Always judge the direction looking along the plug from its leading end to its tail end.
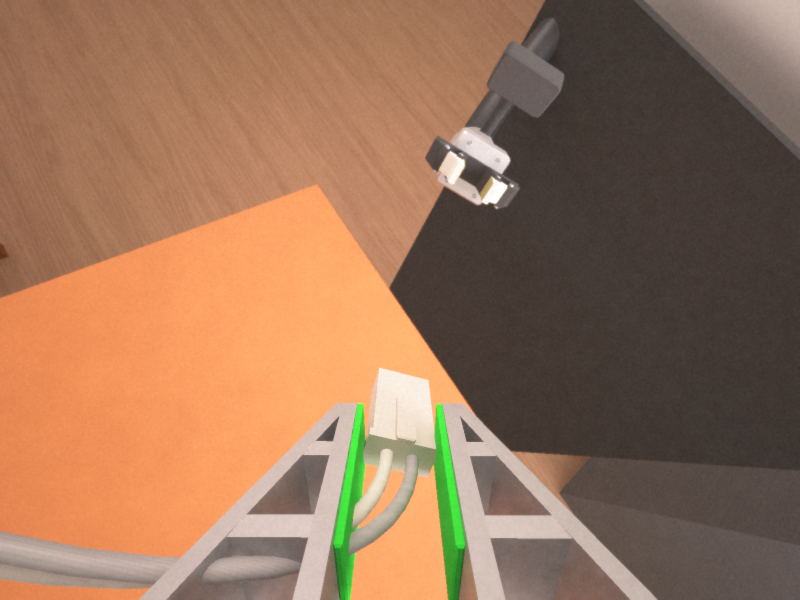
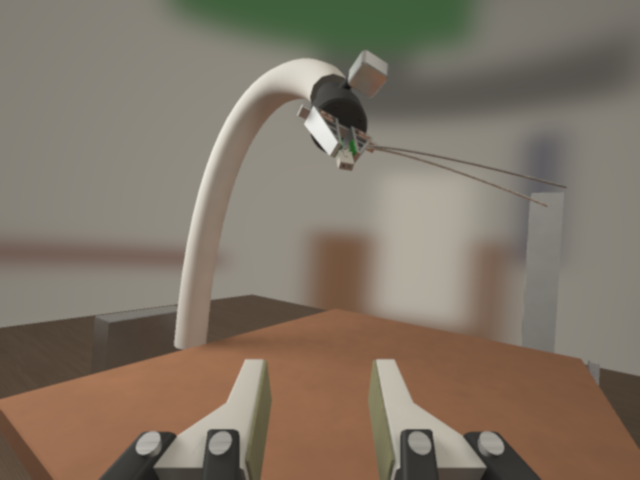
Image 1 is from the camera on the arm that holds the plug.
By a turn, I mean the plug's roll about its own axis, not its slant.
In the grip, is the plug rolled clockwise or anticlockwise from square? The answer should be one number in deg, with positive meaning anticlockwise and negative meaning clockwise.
17
